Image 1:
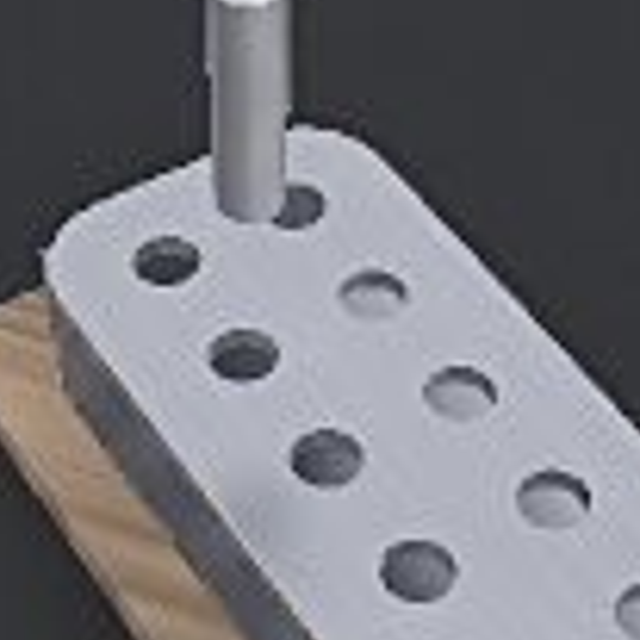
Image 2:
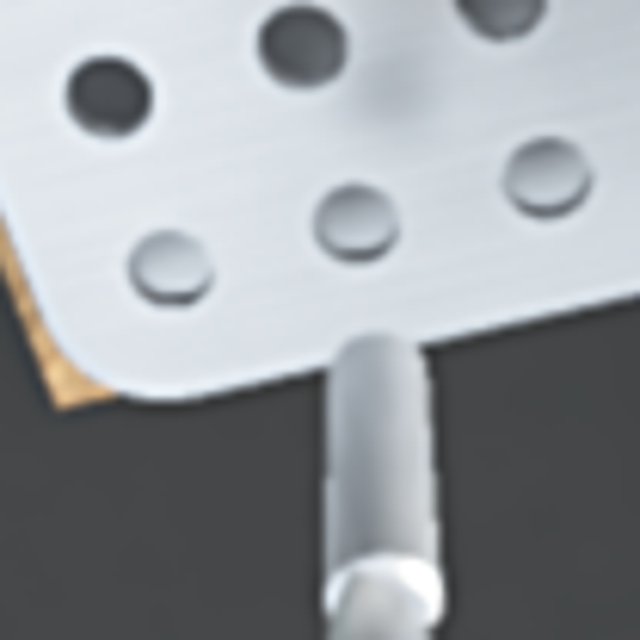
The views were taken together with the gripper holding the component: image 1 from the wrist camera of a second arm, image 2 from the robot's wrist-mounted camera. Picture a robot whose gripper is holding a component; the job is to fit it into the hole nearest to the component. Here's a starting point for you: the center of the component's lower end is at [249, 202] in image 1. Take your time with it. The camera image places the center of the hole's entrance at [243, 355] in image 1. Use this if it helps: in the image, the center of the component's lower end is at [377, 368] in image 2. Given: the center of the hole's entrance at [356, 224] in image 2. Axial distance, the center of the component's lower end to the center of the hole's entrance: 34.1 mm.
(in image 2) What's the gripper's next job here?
Move the component 0.27 cm left and 0.08 cm away from the camera. Then push it straight in.
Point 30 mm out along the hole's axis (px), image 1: [239, 212]
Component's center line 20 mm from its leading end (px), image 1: [248, 94]
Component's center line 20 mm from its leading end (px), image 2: [380, 477]
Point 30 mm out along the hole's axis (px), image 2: [351, 354]
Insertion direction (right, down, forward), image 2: [0.00, -0.51, 0.86]
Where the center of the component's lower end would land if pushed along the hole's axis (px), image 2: [378, 219]
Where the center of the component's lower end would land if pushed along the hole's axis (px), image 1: [253, 367]
